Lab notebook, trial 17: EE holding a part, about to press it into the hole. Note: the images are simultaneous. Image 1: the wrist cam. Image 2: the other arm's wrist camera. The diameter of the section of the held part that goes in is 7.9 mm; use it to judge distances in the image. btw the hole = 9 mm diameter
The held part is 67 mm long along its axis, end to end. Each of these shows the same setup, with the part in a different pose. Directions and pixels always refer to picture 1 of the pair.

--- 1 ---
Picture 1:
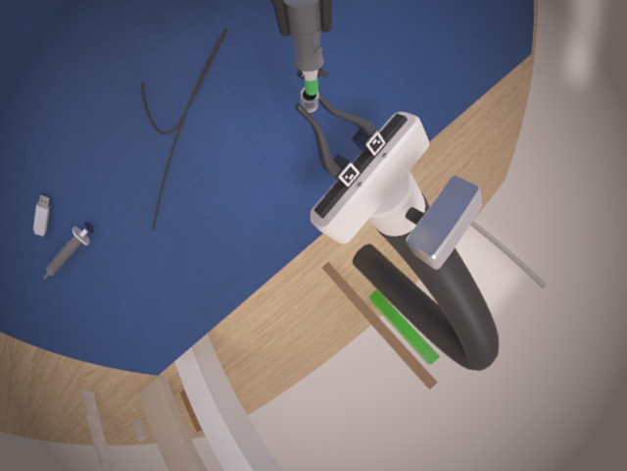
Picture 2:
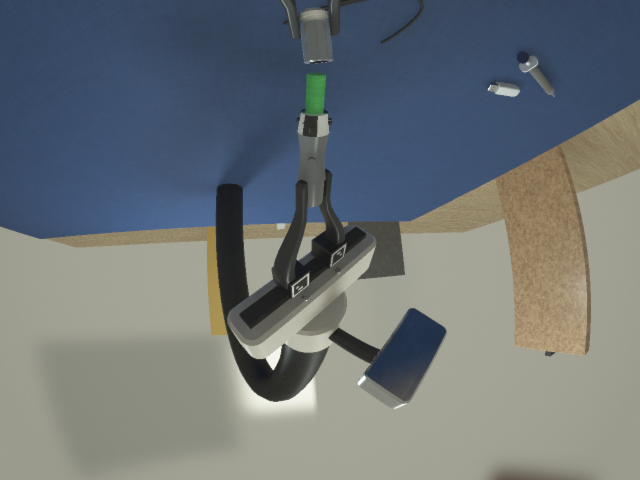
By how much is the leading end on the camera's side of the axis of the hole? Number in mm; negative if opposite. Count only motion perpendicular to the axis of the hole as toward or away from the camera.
-0.8
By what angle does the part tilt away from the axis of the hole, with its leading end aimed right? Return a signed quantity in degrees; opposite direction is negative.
4
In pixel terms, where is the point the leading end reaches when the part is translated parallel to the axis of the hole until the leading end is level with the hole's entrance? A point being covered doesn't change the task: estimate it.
[311, 93]

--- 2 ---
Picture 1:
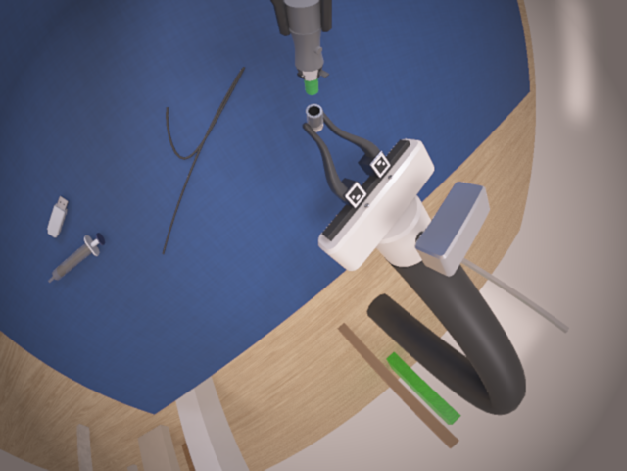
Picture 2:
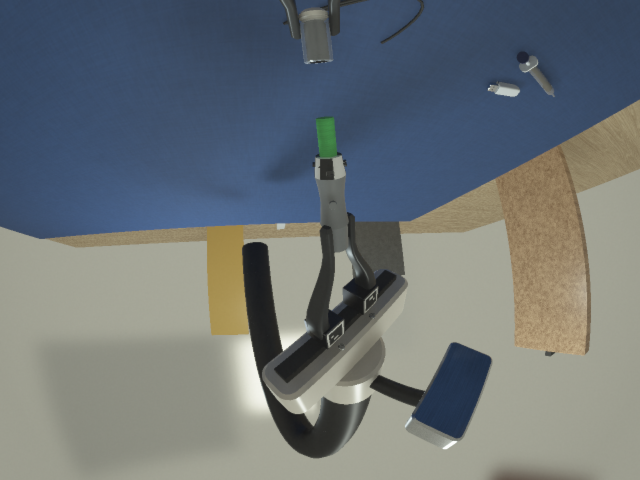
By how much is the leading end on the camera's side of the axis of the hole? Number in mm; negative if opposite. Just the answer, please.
0.0
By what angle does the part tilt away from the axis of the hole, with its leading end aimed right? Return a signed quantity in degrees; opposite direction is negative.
0
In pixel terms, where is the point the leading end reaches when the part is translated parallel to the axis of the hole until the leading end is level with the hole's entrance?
[314, 110]

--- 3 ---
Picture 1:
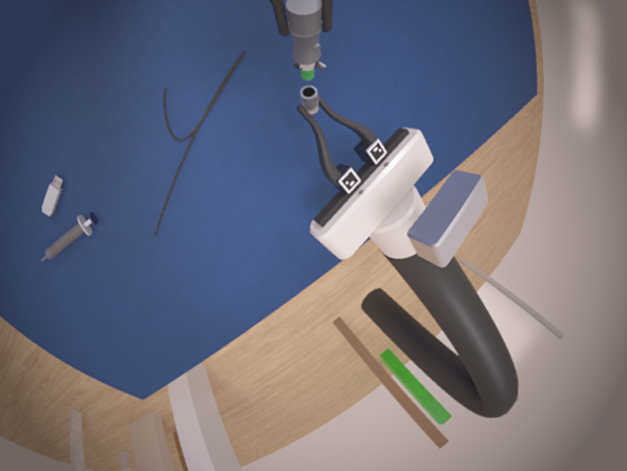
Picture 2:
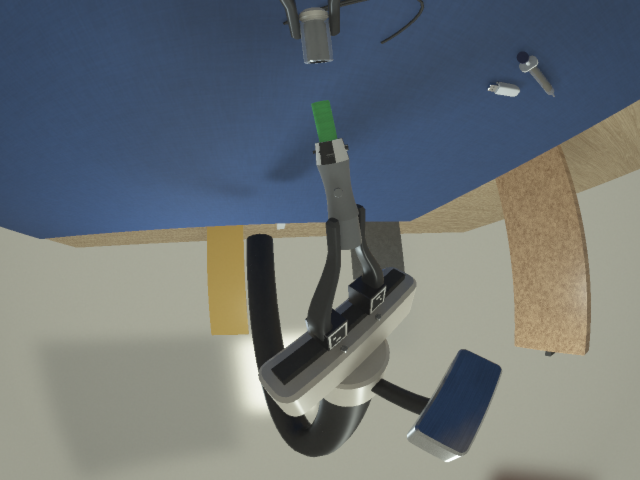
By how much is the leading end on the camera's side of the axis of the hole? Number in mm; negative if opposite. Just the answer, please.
-1.1
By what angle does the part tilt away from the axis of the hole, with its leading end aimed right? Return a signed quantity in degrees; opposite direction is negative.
-2
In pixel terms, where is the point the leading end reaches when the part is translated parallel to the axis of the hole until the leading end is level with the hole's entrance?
[309, 90]

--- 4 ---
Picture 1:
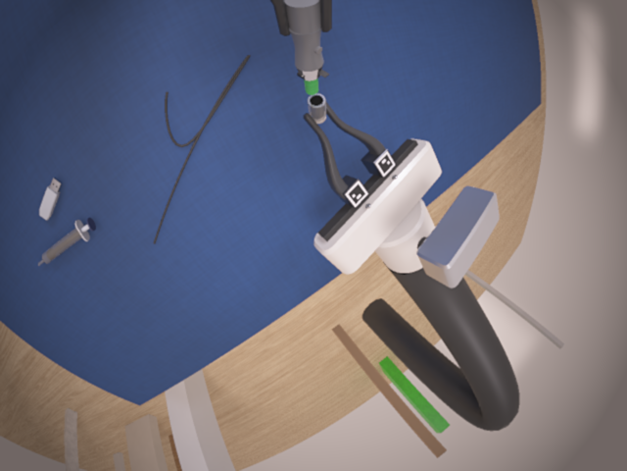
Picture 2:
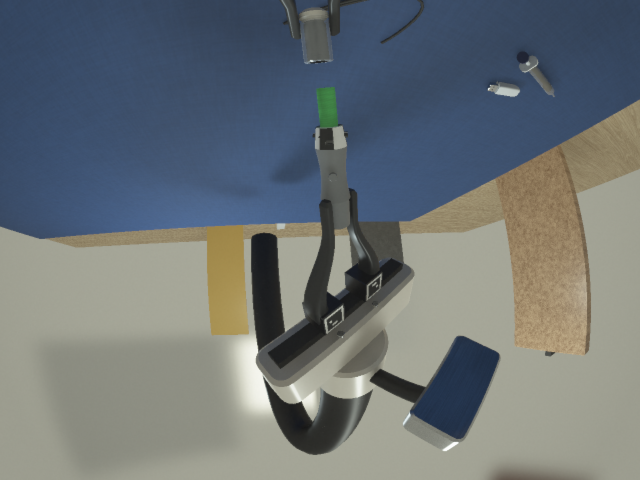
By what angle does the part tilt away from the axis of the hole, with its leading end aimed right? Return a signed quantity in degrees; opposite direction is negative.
0
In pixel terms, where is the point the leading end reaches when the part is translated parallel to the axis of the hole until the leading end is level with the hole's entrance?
[313, 100]
